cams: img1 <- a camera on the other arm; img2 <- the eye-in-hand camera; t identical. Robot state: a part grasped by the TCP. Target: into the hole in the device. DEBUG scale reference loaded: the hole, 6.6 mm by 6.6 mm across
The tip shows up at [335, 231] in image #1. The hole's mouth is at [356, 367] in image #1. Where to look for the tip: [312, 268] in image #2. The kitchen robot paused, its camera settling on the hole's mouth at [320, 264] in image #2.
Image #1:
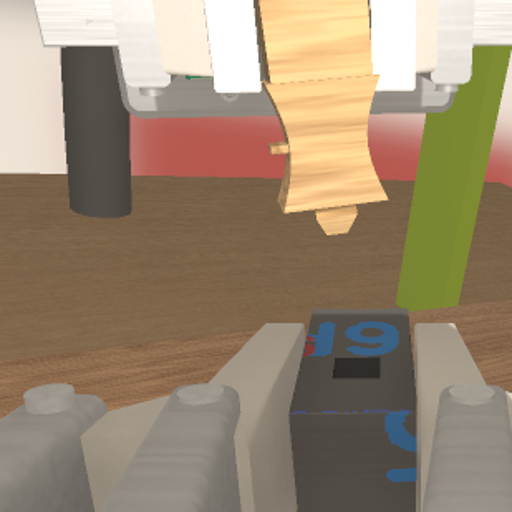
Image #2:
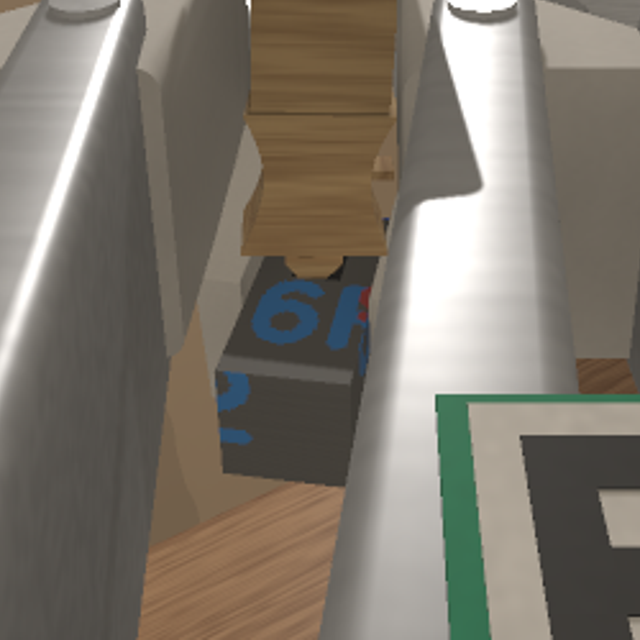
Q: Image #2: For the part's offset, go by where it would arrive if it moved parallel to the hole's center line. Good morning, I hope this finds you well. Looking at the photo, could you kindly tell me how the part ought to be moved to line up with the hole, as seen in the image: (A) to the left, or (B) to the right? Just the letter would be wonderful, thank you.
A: B
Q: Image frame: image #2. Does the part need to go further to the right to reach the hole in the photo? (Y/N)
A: Y
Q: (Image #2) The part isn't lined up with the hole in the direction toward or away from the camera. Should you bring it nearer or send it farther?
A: Farther
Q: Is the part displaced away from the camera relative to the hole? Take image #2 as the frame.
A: No
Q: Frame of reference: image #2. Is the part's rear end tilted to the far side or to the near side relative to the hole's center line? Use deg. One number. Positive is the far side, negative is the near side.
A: -1
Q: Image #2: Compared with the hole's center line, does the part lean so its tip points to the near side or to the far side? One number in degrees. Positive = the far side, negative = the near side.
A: 1
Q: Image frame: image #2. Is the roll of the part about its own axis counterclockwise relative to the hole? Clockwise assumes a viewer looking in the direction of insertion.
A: yes
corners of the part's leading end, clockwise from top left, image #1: [323, 230], [343, 227], [347, 232], [326, 235]
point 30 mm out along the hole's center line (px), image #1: [349, 145]
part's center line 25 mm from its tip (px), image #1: [315, 53]
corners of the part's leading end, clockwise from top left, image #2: [297, 259], [326, 259], [327, 277], [298, 277]
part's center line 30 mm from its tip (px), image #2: [322, 25]
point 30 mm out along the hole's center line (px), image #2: [314, 64]
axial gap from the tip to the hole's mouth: 14.0 mm
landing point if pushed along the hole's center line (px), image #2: [315, 366]
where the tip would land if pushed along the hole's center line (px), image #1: [339, 314]
